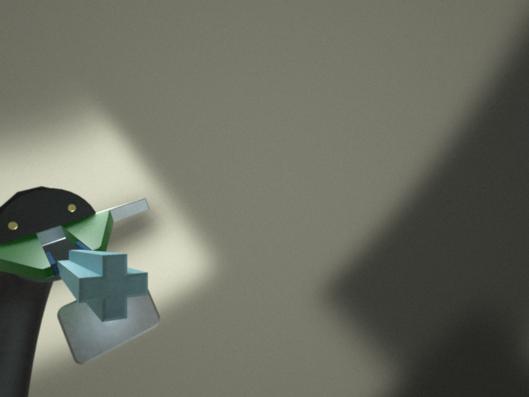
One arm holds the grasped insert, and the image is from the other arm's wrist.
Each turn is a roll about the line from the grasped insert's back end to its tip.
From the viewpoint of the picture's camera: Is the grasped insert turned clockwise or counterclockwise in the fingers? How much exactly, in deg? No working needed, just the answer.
20 degrees clockwise
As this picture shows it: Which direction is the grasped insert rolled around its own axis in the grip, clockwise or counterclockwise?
Clockwise
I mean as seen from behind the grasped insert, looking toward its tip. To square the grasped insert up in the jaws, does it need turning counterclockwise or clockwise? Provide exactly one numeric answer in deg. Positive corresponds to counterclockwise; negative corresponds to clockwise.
-20
